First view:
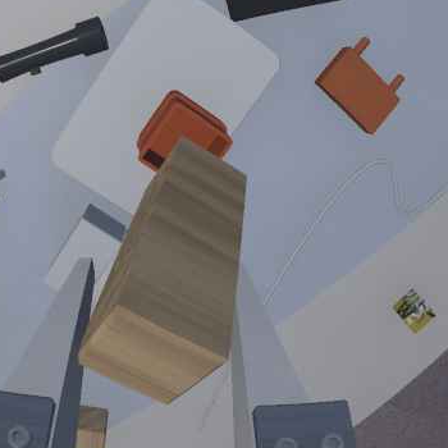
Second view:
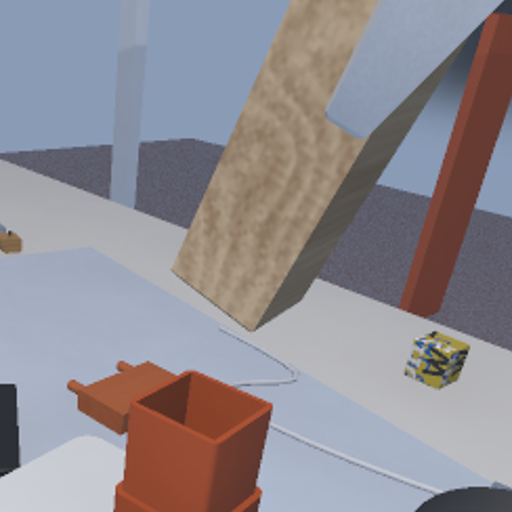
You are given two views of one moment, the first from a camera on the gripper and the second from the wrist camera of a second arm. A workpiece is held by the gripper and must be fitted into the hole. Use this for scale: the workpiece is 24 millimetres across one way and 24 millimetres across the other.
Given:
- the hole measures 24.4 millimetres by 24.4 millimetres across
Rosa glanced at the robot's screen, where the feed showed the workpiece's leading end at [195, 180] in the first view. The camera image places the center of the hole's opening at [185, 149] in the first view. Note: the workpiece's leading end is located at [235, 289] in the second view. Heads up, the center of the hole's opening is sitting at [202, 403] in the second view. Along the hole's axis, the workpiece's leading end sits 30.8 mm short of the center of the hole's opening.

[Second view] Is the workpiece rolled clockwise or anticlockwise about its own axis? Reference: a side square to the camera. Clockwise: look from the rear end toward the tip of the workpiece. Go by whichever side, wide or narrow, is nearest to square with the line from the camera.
clockwise
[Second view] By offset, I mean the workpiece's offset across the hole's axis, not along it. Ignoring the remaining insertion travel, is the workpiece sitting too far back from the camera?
Yes.
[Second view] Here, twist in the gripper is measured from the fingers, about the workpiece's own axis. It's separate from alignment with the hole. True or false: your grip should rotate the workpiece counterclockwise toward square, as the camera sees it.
True
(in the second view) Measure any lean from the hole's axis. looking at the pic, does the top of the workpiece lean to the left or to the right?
right
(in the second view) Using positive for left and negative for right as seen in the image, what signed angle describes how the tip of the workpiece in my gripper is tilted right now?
17°
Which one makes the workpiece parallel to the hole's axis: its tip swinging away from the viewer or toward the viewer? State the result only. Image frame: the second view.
toward
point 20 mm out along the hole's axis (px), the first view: [188, 161]
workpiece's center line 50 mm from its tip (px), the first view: [165, 290]
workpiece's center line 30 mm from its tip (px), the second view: [298, 173]
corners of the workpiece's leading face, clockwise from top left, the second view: [175, 275], [224, 252], [293, 302], [248, 331]
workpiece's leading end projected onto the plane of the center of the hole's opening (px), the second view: [217, 402]
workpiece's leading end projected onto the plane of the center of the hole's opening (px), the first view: [189, 159]
